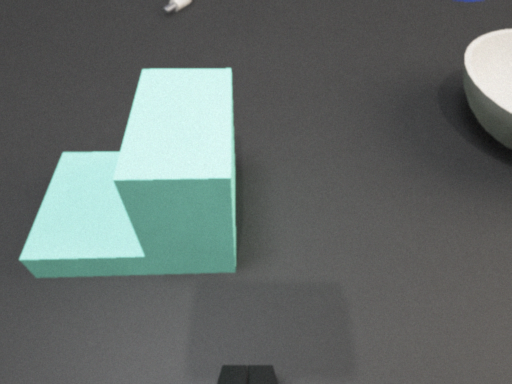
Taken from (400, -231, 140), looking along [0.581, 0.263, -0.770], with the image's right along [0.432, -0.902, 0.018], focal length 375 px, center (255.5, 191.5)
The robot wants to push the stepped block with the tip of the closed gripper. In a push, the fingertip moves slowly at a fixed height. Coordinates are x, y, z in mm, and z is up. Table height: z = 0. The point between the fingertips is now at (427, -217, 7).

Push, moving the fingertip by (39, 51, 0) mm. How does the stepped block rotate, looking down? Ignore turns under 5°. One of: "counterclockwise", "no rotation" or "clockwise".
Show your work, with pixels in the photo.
The push goes from (247, 381) to (180, 232).
In the photo, it goes mostly up.
The center of mass is at (167, 183). Projected to the push's height, it's at (173, 207).
The push's line passes through the center of mass.
Pushing up, through the center of mass, slides it with almost no turn.
Answer: no rotation
